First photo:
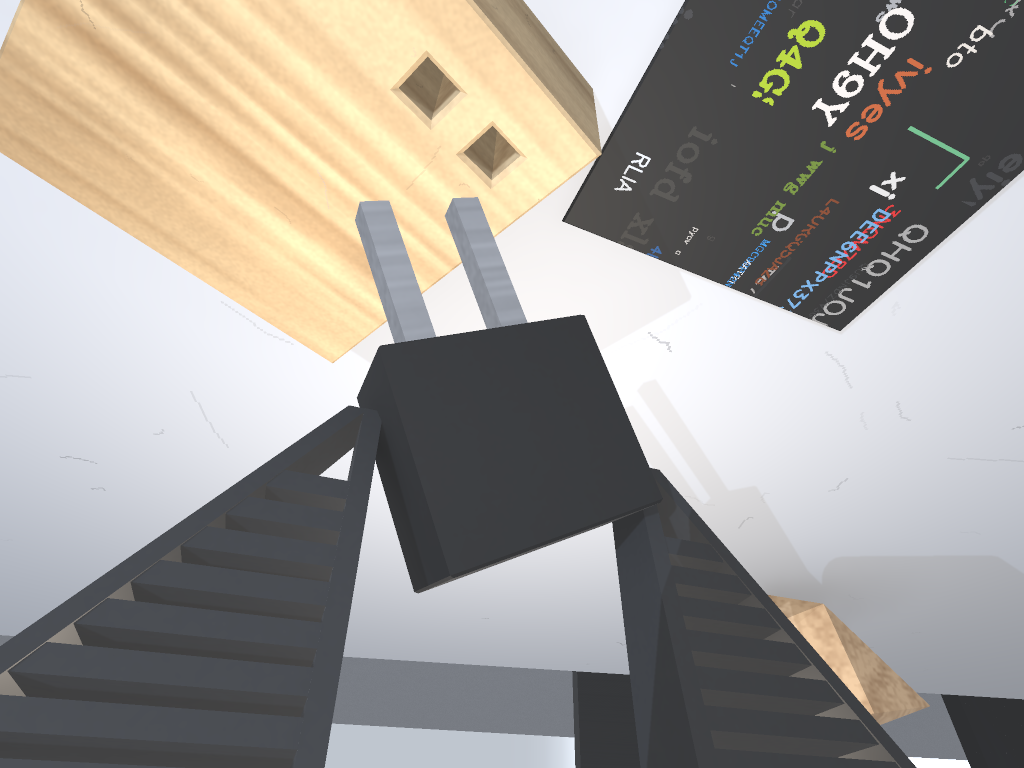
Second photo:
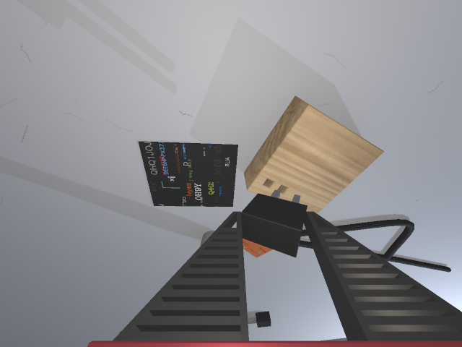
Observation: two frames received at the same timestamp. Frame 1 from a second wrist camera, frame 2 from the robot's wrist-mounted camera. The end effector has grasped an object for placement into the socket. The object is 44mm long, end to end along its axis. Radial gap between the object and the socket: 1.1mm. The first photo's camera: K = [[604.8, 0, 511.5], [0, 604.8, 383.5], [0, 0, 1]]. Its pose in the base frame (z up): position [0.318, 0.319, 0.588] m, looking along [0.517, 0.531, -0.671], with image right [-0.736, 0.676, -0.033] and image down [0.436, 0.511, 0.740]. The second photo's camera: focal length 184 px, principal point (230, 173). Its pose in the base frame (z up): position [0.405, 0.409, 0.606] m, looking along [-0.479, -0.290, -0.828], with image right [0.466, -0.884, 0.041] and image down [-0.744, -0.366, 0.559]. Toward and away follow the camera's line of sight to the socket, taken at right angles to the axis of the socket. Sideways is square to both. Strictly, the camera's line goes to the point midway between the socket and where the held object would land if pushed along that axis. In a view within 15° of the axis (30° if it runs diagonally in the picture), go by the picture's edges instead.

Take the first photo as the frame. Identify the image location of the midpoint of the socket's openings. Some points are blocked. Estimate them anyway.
(461, 125)
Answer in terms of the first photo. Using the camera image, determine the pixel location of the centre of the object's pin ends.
(418, 208)
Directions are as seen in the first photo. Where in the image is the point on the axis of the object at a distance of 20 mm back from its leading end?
(468, 348)
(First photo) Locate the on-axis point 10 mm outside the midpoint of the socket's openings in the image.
(454, 161)
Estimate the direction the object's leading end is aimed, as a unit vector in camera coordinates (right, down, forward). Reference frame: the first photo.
[-0.34, -0.90, 0.27]
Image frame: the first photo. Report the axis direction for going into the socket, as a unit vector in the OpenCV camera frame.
[0.03, -0.74, 0.67]
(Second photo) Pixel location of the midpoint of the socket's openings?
(275, 186)
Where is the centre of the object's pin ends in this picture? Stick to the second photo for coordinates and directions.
(287, 195)
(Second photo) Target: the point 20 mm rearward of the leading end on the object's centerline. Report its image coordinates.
(280, 209)
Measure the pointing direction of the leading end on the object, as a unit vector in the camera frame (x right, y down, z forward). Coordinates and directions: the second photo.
[0.45, -0.27, 0.85]
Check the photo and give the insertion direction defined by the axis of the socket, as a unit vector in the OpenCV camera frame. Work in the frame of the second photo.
[-0.04, -0.56, 0.83]
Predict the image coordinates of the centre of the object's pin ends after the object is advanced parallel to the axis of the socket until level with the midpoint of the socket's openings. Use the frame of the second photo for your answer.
(280, 180)
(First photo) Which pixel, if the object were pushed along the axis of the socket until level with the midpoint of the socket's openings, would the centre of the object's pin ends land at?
(432, 151)
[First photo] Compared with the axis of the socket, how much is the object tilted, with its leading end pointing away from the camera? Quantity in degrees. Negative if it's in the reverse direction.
-18
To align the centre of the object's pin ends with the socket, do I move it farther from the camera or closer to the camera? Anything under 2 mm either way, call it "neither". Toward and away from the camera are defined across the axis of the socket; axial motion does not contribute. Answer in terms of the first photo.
closer
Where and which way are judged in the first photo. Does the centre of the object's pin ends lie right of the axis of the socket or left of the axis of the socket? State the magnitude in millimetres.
3.1 mm left
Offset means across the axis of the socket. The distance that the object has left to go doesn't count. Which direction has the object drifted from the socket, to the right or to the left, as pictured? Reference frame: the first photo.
It has drifted to the left.
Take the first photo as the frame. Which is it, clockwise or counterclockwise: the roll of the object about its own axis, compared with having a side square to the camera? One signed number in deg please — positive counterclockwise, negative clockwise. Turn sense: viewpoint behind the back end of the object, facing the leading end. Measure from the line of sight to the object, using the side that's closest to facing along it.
-27
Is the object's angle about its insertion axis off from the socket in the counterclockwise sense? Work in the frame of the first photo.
Yes.
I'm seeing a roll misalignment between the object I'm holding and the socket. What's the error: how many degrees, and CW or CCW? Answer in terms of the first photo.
28° CCW
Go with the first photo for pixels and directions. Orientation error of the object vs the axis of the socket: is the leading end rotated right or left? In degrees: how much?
28 deg left
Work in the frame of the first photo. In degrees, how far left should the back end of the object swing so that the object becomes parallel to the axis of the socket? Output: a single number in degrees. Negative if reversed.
28
